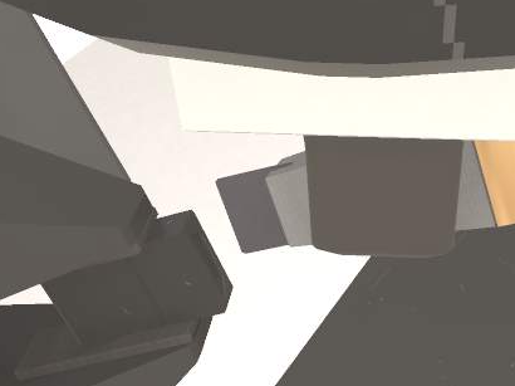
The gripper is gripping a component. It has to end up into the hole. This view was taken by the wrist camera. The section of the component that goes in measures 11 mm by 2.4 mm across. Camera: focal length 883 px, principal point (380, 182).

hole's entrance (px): (210, 261)
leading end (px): (231, 214)
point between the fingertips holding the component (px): (384, 205)
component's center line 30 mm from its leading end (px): (447, 166)
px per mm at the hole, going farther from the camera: 3.0
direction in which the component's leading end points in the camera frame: [-0.94, 0.21, 0.27]
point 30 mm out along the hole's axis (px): (417, 211)
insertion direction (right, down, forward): [-0.95, 0.24, 0.21]
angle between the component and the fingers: 70 deg
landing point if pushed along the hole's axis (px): (190, 224)
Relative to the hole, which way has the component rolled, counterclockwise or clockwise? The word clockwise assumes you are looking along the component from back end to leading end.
clockwise
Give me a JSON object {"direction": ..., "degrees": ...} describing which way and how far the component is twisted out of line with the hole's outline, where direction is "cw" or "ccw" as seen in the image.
{"direction": "cw", "degrees": 12}
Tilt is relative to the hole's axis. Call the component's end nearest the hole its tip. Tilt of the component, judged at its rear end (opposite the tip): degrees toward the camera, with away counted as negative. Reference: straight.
4°
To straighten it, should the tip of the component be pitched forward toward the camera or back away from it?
The tip should be pitched forward toward the camera.
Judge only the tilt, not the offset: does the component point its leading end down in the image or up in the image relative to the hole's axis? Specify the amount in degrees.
up, 2 deg
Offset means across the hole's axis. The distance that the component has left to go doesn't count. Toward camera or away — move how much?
3.7 mm away from the camera.
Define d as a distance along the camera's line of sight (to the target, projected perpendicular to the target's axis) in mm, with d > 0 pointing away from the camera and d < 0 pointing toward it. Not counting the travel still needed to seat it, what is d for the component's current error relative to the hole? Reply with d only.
-3.7
